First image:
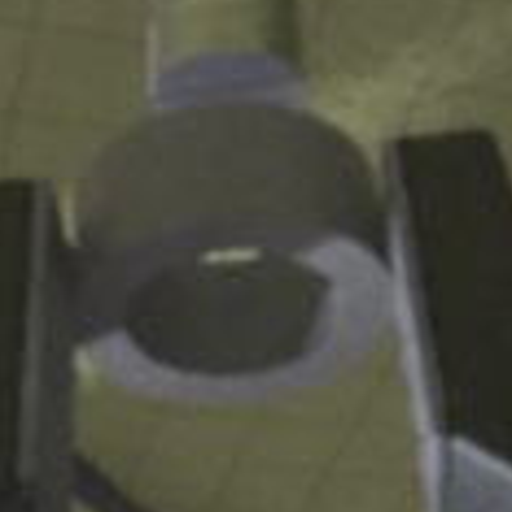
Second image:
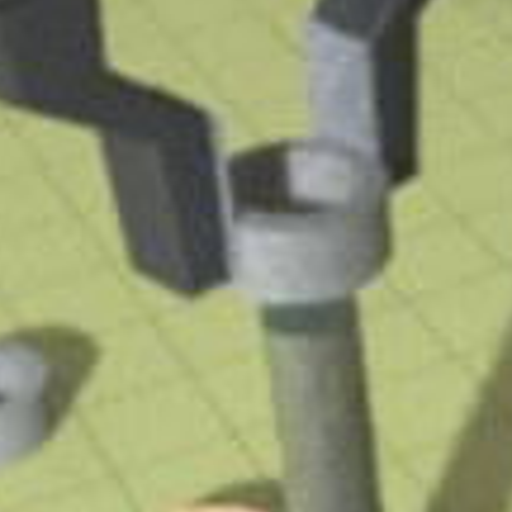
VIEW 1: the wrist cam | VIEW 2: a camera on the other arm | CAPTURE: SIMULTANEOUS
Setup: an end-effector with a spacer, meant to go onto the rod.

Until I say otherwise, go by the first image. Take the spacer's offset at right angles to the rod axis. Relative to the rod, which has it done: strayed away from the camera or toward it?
away
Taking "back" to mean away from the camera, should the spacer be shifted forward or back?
forward
